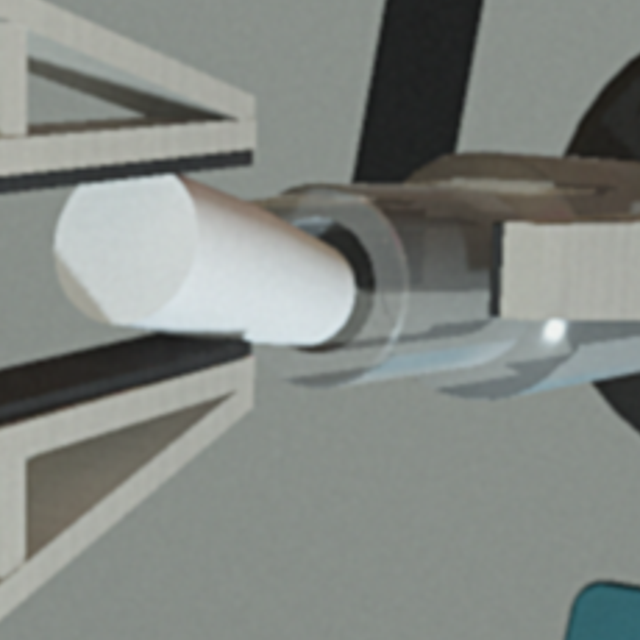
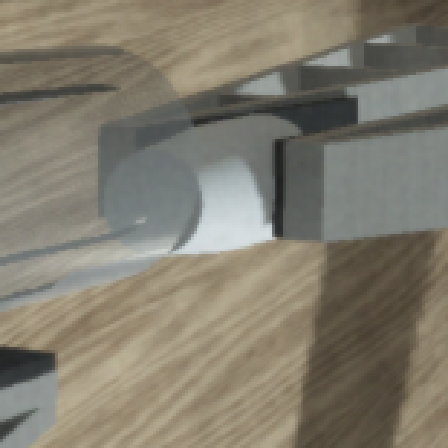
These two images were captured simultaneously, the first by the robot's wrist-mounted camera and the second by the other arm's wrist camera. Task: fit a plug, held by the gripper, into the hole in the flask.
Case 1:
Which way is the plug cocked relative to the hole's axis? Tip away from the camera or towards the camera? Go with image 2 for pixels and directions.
Towards
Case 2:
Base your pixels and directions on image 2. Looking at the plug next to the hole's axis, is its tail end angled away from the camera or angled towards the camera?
Away
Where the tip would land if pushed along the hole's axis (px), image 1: (355, 289)
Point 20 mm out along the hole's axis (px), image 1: (196, 292)
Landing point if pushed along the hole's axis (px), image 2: (98, 214)
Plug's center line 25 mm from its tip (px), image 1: (158, 250)
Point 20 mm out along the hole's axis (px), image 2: (217, 141)
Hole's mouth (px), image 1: (315, 285)
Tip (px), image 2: (152, 202)
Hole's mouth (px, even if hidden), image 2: (98, 162)
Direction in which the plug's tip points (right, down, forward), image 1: [0.38, 0.22, 0.90]
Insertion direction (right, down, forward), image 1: [0.42, 0.06, 0.91]
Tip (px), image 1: (308, 292)
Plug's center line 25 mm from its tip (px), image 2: (245, 180)
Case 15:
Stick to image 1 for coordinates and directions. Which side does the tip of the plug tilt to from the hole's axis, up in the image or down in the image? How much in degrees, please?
Down, 9 degrees
